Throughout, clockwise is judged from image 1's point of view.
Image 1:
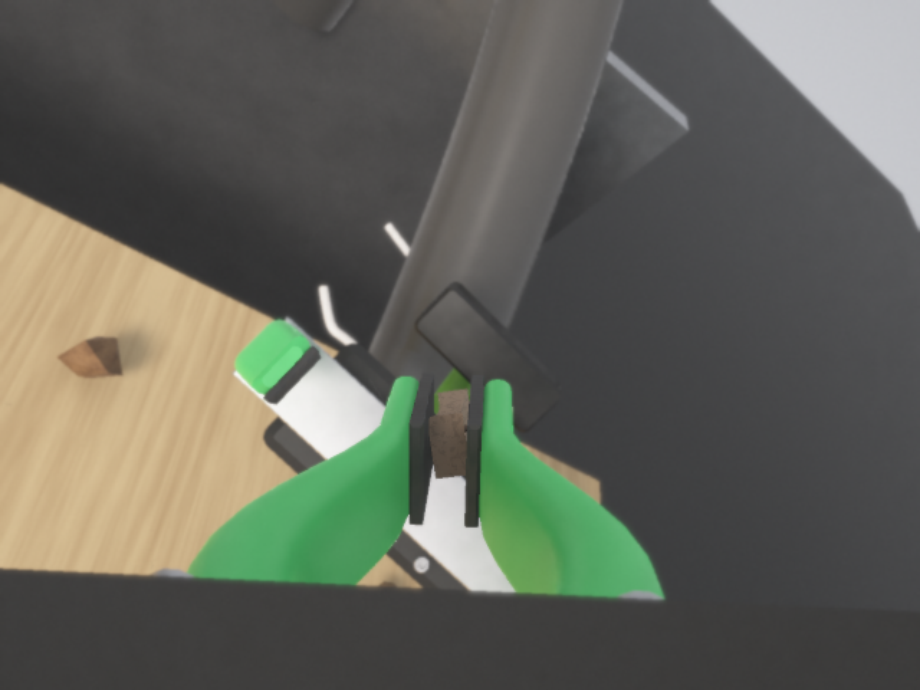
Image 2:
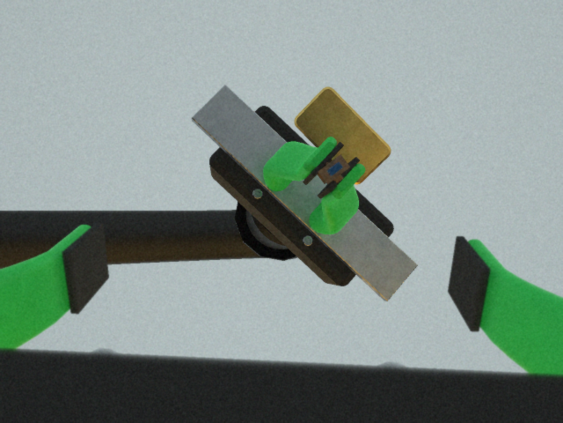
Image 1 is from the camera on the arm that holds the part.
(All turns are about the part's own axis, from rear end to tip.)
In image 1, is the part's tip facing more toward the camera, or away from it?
away
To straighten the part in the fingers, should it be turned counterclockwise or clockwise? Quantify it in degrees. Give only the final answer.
clockwise, 10°
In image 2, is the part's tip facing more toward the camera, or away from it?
toward
